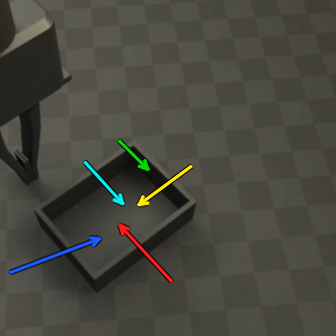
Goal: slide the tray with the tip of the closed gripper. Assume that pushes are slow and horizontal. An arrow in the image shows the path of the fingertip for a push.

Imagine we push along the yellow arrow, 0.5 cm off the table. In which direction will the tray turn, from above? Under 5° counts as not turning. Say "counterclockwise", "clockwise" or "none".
none
